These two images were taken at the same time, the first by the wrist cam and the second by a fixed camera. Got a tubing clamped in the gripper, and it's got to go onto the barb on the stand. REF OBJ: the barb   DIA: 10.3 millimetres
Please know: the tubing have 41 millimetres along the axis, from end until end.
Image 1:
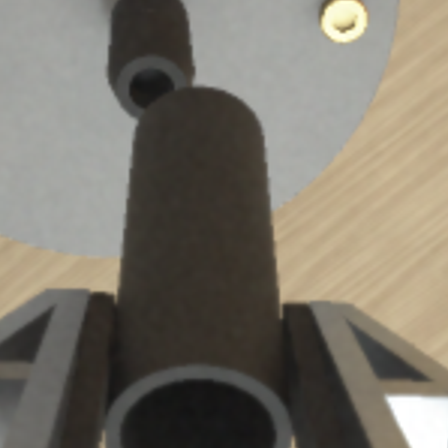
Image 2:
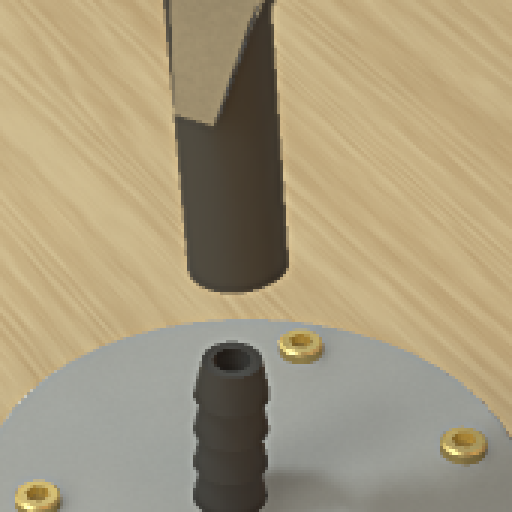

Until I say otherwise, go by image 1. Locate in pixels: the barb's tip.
(151, 89)
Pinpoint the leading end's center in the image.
(198, 143)
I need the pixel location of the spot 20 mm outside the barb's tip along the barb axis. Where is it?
(154, 165)
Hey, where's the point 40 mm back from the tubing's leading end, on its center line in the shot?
(198, 432)
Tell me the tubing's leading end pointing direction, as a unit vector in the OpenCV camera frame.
[-0.01, -0.54, 0.84]
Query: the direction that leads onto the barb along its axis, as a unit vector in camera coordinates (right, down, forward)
[-0.06, -0.46, 0.89]
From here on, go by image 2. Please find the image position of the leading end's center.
(238, 268)
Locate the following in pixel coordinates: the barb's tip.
(232, 360)
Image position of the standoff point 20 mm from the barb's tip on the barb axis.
(234, 236)
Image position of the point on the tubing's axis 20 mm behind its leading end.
(227, 130)
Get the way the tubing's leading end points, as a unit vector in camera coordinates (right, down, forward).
[0.15, 0.82, 0.55]
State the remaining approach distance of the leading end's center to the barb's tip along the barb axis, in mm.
18.3 mm
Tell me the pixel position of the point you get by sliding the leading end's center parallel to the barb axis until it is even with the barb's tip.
(236, 381)
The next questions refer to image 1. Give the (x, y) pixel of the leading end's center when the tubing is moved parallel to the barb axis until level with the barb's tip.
(190, 76)
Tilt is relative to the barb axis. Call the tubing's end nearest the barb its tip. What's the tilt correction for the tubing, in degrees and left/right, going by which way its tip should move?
3° left
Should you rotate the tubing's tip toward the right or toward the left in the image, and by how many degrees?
Toward the left, 3°
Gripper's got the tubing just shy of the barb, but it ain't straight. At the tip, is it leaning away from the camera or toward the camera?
Toward
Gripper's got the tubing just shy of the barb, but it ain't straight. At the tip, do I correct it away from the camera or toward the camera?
Away
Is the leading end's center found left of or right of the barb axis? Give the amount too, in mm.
Right, 4.5 mm
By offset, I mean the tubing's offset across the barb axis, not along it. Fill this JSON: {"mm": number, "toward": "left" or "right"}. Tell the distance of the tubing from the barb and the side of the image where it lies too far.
{"mm": 4.5, "toward": "right"}
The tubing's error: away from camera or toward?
Toward the camera.
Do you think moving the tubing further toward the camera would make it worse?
Yes
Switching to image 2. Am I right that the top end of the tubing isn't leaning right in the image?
Yes
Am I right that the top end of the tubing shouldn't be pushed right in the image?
No
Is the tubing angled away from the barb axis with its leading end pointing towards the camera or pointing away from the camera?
Towards
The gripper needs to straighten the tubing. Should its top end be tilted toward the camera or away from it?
toward
